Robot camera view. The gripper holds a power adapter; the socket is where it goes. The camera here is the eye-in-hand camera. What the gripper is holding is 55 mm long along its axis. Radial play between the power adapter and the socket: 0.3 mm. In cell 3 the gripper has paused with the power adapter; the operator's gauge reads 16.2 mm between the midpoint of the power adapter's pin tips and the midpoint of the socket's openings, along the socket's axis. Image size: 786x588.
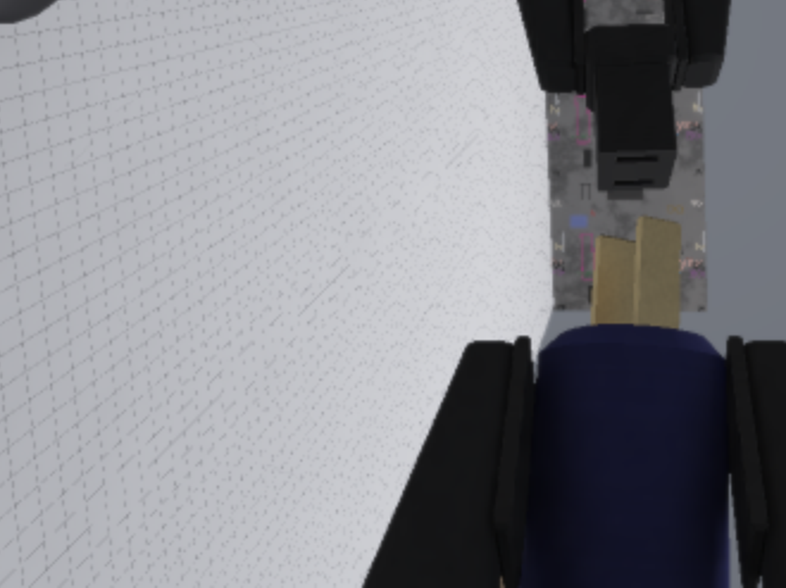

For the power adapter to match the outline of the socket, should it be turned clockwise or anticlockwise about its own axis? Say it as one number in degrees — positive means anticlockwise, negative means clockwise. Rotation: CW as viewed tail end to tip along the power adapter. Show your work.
Across its tip, its midline runs from [618, 225] to [655, 232]
Matched to the socket, that would run from [615, 227] to [658, 230]
So it's rolled about 26° clockwise
Answer: 26

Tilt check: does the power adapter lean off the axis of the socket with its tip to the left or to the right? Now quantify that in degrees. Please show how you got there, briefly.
Tip at [636, 229]
30 mm back along its center line: [627, 459]
If it were straight, that would be at [652, 459]
The difference has a component of 25.0 px to the left
At about 7.74 px/mm, that's 25.0 / 7.74 = 3.2 mm
Its tail end leans asin(3.2 / 30) = 6° that way, so its tip points to the right
Answer: 6 deg right

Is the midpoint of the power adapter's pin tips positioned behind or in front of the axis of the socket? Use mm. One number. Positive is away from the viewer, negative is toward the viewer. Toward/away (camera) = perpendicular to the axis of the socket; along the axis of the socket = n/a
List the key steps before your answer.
Tip at [636, 229], socket at [635, 171]
Gap along the axis ≈ 16.2 mm
Pushed straight in, it lands at [630, 125]
Its miss has a component of 46.2 px toward the viewer
Scale that way ≈ 2.08 px/mm
Offset = 46.2 / 2.08 = 22.2 mm
Answer: -22.2

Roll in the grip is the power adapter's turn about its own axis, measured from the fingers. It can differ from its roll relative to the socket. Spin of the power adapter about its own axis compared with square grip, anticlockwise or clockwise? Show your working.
Across its tip, its midline runs from [618, 225] to [655, 232]
Square in the fingers, that would run from [615, 228] to [658, 230]
So it's rolled about 29° clockwise
Answer: Clockwise

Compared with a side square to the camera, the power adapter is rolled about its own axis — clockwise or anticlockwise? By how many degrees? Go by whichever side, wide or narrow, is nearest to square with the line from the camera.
29 deg clockwise

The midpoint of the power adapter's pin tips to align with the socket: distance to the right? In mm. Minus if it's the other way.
0.4

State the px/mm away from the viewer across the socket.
1.8

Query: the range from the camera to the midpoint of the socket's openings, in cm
15.4 cm
